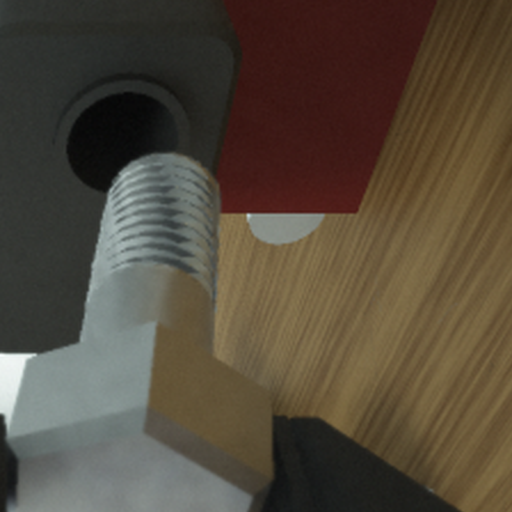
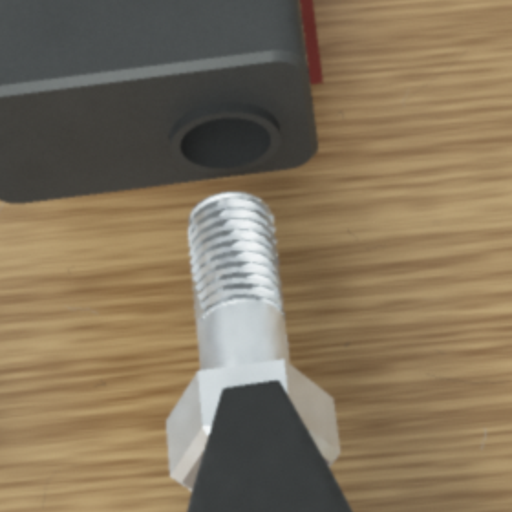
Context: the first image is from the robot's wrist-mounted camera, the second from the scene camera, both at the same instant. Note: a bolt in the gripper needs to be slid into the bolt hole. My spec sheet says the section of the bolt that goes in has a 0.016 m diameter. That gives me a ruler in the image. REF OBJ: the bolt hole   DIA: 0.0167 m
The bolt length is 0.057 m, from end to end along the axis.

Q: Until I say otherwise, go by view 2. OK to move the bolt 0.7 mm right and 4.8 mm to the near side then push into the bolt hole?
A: Not yet. Tilt the bolt's tail end 11 degrees to the far side, pivoting on its leading end. Then make that move, and slide it straight in.
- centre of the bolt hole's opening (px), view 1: [122, 145]
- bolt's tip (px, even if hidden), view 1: [163, 200]
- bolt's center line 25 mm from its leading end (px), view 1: [149, 312]
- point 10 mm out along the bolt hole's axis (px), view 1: [128, 182]
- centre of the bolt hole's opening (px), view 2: [225, 143]
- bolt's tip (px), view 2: [230, 219]
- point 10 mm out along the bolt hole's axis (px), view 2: [230, 189]
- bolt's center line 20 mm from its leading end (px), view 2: [238, 303]
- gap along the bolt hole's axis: 13.2 mm
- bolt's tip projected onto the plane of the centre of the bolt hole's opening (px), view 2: [223, 158]
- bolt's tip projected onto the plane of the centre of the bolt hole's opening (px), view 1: [152, 151]
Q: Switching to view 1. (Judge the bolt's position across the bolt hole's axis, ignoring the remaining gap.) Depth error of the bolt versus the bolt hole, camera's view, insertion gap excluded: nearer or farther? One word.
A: farther
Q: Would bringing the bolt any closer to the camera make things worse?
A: No
